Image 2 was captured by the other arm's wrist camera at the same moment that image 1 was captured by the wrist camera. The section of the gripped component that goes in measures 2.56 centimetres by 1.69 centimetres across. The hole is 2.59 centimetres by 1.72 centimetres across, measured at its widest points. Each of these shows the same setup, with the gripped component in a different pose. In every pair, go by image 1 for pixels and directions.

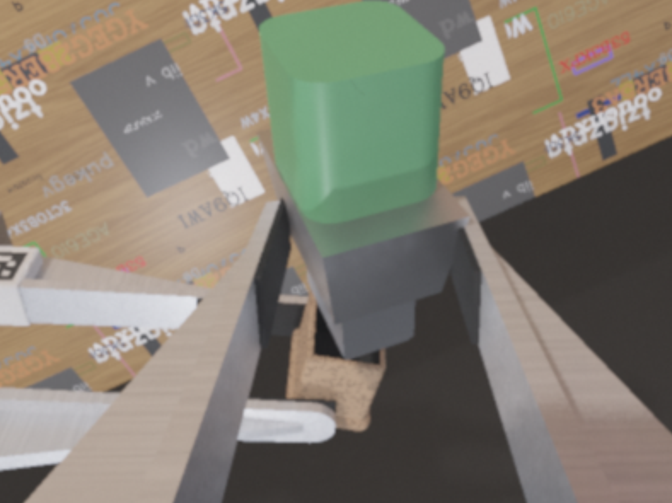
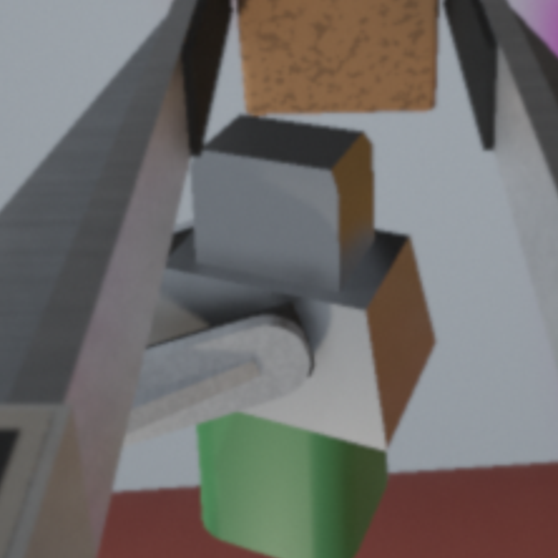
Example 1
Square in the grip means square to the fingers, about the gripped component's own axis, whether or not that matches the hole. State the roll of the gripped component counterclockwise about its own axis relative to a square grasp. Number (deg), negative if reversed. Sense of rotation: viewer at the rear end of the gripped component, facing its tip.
+21.1
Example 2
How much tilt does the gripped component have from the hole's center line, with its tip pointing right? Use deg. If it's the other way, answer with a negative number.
+14.3
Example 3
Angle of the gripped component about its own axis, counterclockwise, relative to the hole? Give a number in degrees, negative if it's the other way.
+21.5
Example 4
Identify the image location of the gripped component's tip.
(358, 315)
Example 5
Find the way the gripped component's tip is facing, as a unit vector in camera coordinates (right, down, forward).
[0.03, 0.79, 0.62]

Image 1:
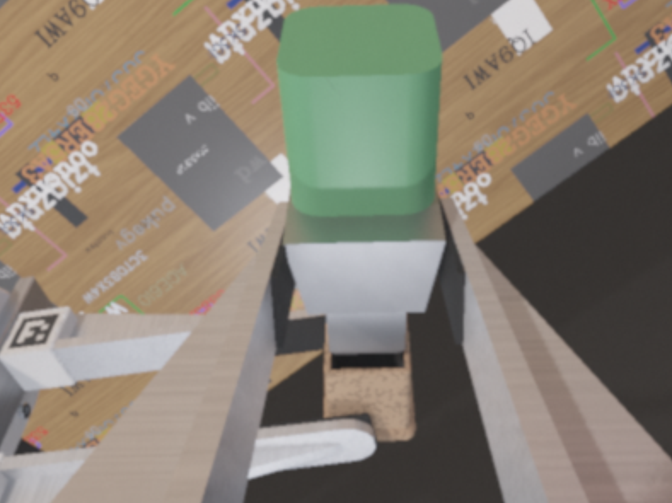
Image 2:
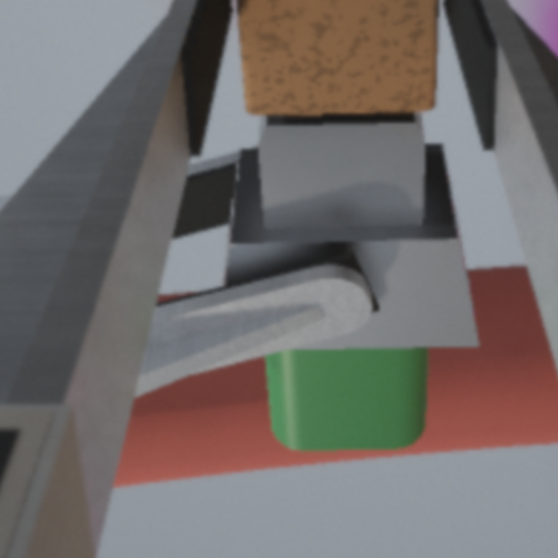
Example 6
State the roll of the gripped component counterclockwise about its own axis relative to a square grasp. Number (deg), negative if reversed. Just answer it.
0.0
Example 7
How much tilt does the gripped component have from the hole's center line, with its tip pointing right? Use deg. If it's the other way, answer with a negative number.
0.0
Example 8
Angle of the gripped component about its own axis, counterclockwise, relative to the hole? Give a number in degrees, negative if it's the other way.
0.0
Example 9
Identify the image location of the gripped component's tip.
(366, 315)
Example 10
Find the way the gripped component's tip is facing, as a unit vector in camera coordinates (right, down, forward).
[0.03, 0.79, 0.62]

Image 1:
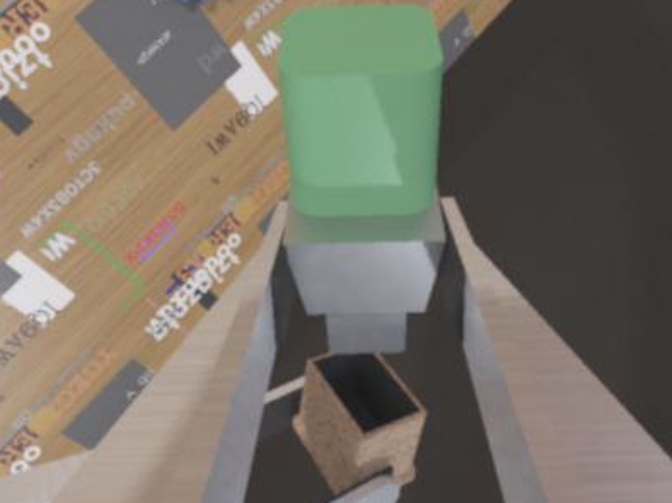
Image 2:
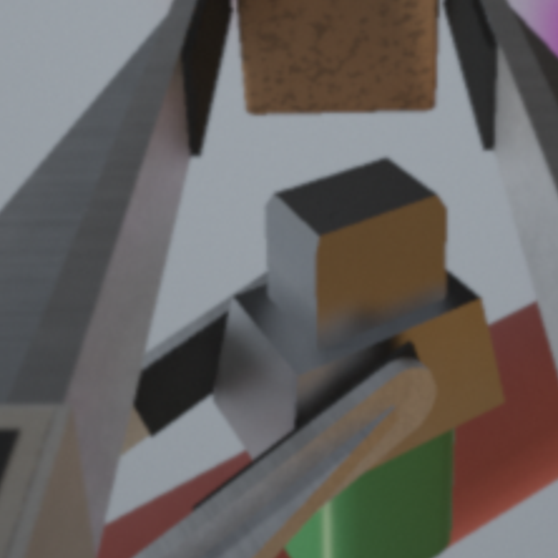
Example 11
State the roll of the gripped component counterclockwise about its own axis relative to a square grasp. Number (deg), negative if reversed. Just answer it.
0.0
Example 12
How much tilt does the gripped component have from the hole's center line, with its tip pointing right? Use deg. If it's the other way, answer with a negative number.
+8.5
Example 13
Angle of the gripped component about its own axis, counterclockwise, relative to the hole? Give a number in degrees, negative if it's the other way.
-31.0
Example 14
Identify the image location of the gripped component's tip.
(366, 315)
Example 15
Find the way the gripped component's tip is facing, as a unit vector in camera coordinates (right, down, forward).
[0.03, 0.79, 0.62]

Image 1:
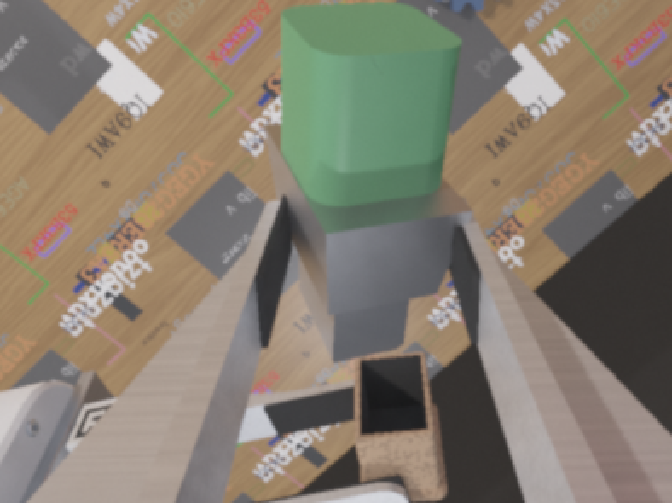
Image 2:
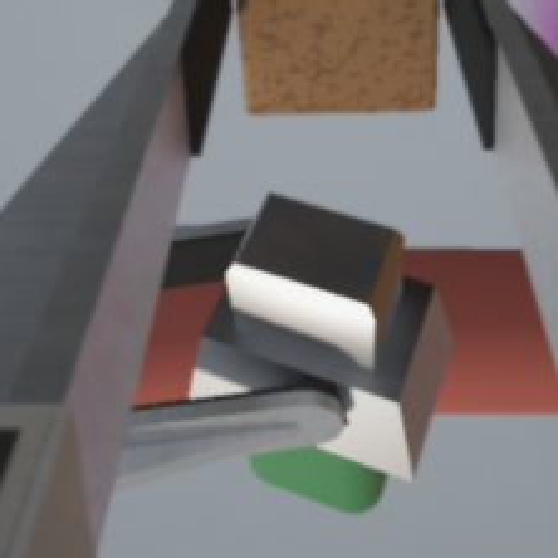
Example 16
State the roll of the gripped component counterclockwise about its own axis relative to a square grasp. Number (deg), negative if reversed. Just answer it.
+20.2
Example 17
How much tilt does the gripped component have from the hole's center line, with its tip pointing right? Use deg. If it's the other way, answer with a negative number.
-11.3
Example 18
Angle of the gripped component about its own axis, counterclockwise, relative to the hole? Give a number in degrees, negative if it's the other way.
+20.6
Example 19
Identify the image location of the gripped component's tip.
(348, 323)
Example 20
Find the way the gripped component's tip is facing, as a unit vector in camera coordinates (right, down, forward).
[-0.06, 0.85, 0.53]

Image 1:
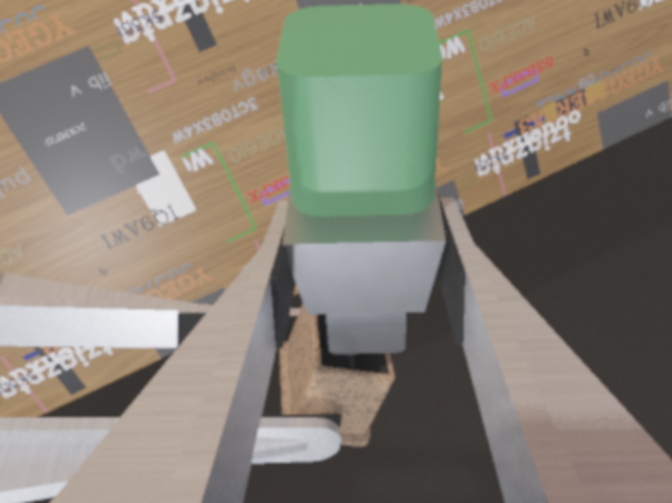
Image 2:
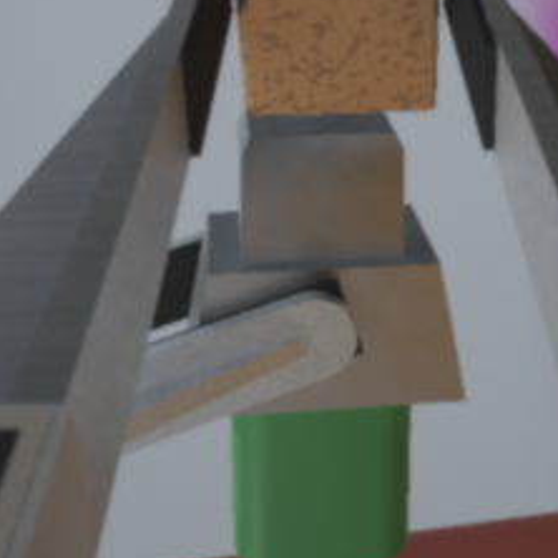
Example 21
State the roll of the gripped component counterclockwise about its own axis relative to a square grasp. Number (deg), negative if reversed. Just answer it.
0.0
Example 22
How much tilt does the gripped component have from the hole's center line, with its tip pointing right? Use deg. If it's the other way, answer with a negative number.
+17.5
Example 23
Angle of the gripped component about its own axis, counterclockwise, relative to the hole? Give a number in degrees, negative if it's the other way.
-6.6
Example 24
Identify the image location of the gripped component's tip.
(366, 315)
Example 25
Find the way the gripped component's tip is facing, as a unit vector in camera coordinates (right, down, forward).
[0.03, 0.79, 0.62]

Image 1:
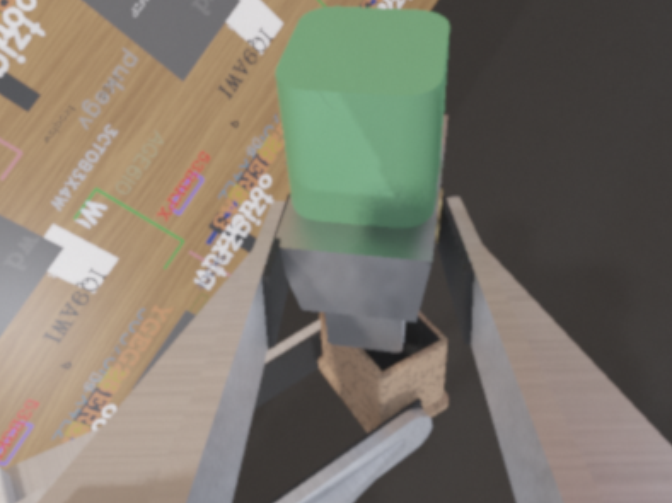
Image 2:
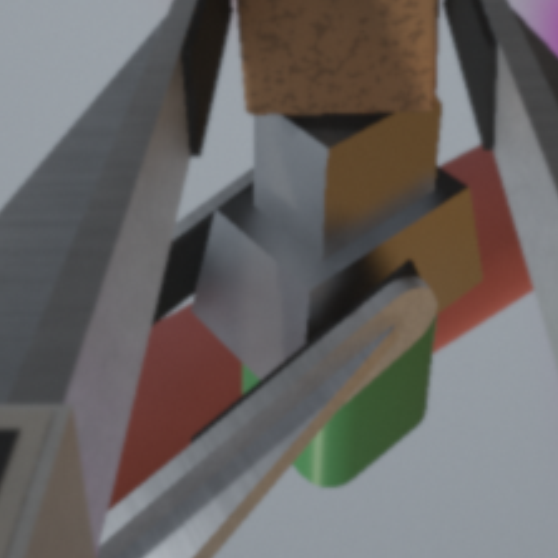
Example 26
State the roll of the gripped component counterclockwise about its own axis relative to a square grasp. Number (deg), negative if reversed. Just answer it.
-9.5
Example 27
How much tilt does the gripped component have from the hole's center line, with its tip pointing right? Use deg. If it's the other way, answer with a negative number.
+0.3
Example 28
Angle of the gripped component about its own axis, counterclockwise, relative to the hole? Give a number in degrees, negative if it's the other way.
-42.1
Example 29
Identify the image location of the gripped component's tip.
(372, 309)
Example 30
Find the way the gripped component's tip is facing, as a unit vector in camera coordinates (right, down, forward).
[0.03, 0.74, 0.67]
